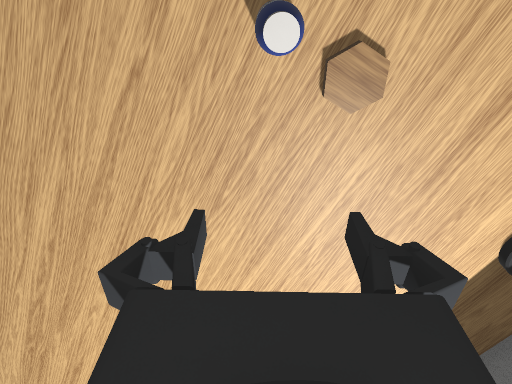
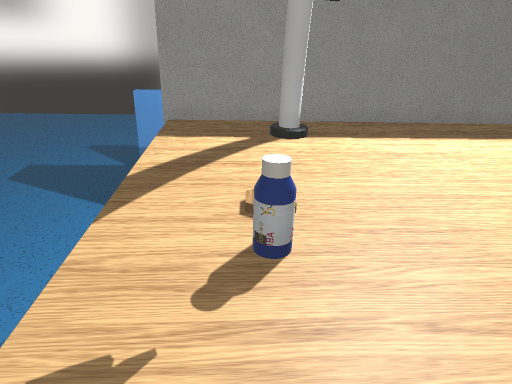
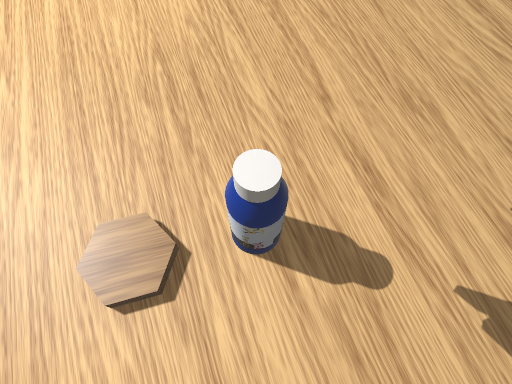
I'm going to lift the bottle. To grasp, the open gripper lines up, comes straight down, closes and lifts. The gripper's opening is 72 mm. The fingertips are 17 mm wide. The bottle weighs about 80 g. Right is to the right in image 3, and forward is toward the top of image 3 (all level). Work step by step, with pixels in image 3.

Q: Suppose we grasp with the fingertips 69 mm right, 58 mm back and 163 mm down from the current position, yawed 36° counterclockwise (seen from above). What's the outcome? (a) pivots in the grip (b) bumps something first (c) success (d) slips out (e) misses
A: Open fingertips: (282, 244) and (294, 144)
Their height above the table: 73 mm
Way in: clear.
The fingers overlap it by 25 mm from their tips.
They meet a corner or a slope.
That's too steep for friction to hold.
Answer: d
